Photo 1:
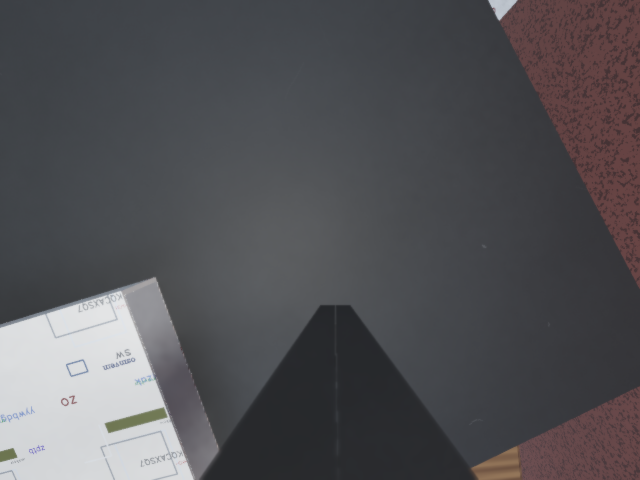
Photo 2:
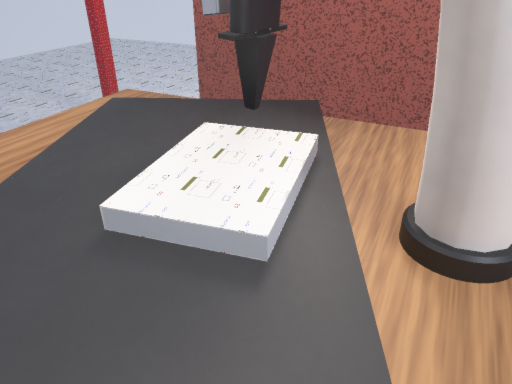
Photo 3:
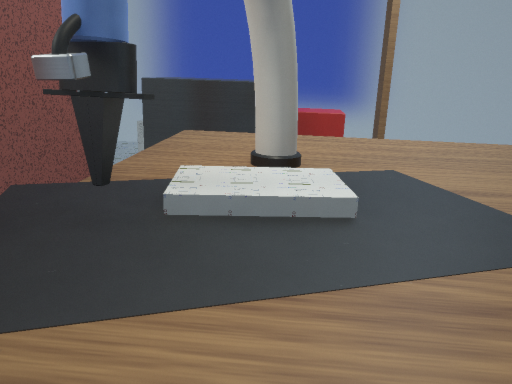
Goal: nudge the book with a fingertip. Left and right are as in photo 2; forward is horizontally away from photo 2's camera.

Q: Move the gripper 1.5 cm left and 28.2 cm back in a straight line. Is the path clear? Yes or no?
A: No
